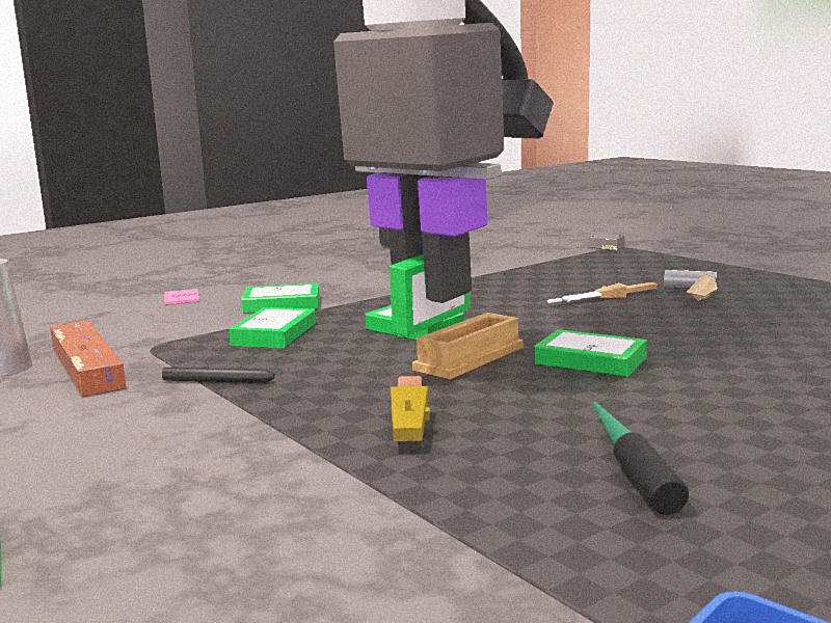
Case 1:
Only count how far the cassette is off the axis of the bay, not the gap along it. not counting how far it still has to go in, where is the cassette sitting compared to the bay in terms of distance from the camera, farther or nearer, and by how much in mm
nearer, 22.8 mm
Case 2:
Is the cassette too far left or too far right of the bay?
left
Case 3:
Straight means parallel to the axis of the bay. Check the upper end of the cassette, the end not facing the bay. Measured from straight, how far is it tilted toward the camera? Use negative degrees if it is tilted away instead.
5°
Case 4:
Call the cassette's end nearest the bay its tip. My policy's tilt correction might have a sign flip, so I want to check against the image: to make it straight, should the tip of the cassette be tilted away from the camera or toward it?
The tip should be tilted toward the camera.
